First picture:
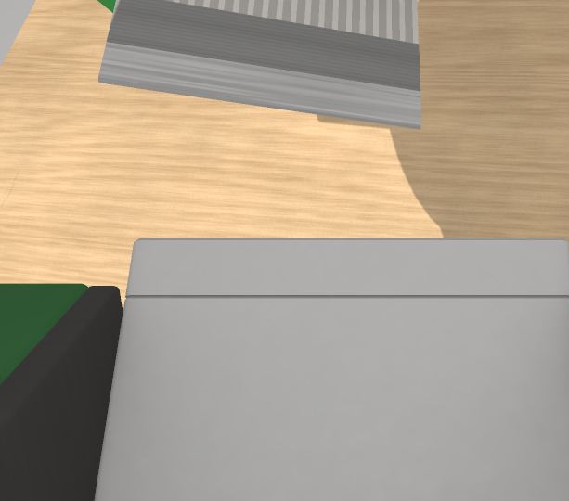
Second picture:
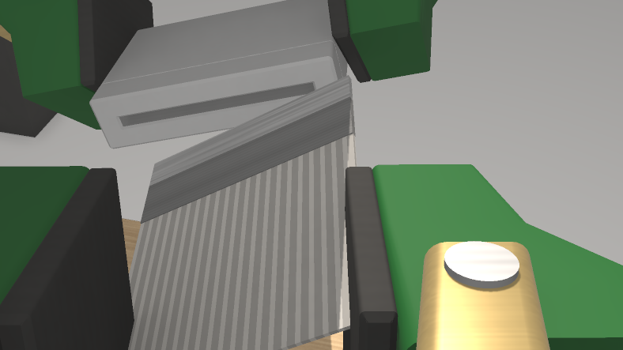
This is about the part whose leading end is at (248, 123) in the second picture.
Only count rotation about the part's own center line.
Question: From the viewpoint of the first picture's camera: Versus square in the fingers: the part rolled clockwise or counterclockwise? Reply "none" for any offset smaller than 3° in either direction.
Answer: clockwise

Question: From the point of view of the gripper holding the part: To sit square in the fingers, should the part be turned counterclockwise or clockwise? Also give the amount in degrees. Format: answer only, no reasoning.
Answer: 29° clockwise

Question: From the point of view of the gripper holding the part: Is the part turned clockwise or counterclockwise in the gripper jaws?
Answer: counterclockwise
